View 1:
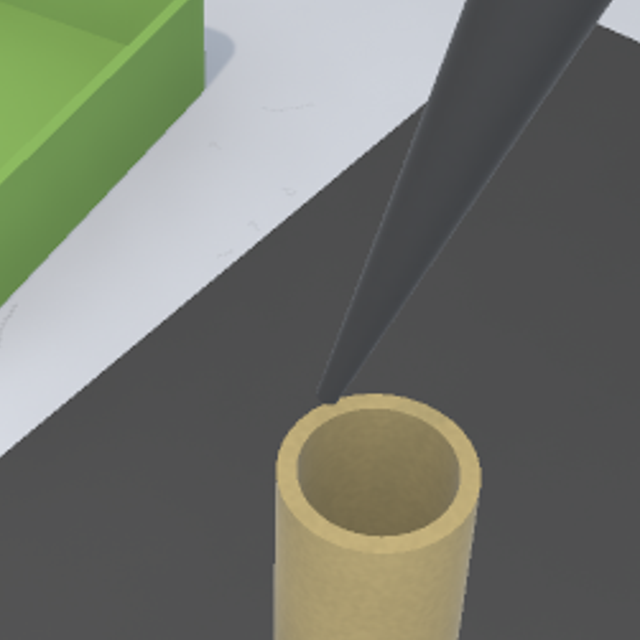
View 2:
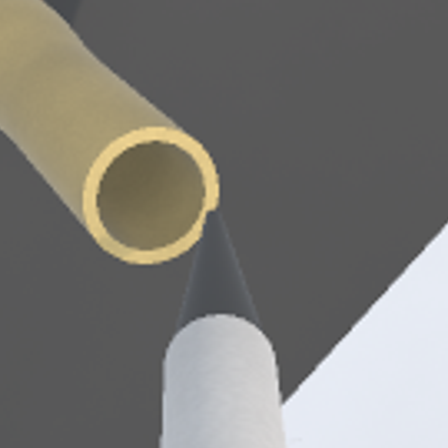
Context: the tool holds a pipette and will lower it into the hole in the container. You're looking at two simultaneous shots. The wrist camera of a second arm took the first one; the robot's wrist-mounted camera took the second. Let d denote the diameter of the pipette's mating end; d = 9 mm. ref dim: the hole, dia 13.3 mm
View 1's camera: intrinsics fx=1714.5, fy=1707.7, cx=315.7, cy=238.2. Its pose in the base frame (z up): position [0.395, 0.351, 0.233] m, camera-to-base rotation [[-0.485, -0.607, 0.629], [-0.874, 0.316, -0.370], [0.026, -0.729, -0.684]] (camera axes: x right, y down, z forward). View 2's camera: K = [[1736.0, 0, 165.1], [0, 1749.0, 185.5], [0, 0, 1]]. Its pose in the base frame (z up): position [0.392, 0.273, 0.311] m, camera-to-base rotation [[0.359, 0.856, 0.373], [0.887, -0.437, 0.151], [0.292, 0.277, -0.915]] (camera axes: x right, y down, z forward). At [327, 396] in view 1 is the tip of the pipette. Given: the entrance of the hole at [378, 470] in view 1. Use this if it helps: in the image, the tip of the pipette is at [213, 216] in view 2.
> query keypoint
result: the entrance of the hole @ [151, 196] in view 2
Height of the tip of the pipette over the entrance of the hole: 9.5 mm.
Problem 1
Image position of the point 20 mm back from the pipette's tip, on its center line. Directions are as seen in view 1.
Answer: [423, 212]

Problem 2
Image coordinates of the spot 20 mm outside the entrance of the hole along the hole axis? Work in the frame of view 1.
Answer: [392, 296]

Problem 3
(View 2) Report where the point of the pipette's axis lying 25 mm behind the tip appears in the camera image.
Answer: [216, 290]

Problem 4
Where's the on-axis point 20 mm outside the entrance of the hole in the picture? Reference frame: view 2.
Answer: [205, 249]

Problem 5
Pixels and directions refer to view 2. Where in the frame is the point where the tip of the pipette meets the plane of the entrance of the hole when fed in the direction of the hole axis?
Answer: [187, 193]

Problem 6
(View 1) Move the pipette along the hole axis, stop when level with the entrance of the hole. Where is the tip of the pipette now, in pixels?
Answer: [323, 474]

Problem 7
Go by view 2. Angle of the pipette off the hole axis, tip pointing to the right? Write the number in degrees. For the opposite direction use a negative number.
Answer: 18

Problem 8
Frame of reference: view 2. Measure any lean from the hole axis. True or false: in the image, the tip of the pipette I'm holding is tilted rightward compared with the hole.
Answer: True

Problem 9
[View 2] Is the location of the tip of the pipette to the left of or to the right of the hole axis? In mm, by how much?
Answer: 4.5 mm right

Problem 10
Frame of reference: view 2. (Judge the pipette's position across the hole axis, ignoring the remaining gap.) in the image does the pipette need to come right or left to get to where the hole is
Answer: left

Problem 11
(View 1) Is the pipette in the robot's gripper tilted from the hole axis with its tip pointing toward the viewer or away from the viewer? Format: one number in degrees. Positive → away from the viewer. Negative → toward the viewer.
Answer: -2

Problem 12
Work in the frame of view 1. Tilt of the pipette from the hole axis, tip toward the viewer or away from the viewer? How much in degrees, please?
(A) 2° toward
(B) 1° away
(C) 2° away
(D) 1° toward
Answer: A

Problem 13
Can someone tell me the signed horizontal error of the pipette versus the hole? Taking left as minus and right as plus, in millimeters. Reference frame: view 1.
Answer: -4.4 mm

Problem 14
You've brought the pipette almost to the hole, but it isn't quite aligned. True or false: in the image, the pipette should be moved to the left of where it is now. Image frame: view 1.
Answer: False
